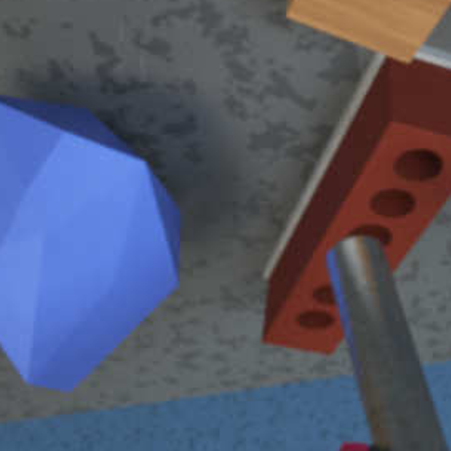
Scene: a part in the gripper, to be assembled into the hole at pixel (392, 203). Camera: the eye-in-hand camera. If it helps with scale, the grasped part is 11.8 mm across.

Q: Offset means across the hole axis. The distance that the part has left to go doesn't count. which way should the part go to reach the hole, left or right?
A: right

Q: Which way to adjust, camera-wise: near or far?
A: Far.

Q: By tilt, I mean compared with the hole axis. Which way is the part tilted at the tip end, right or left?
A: Left

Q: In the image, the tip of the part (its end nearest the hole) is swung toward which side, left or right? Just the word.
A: left

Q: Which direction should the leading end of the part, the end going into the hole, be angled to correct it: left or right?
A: right
